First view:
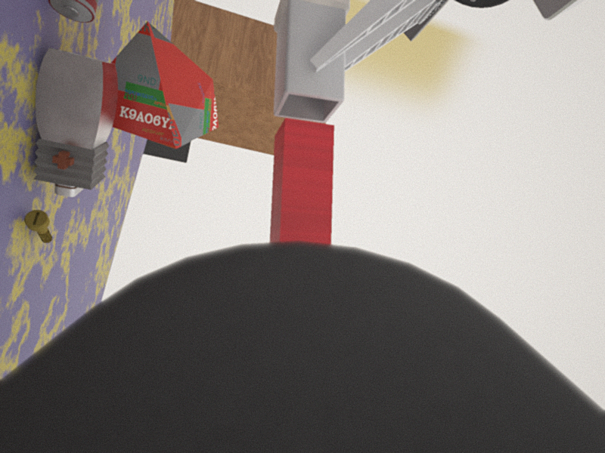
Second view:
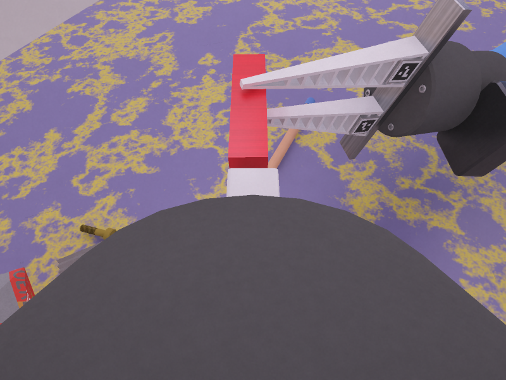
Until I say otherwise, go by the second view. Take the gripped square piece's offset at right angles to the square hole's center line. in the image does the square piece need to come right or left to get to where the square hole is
right
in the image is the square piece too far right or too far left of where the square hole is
too far left
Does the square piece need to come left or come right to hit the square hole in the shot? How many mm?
Right, 2 mm
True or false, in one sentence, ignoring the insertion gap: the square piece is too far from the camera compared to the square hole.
True, it is too far from the camera.
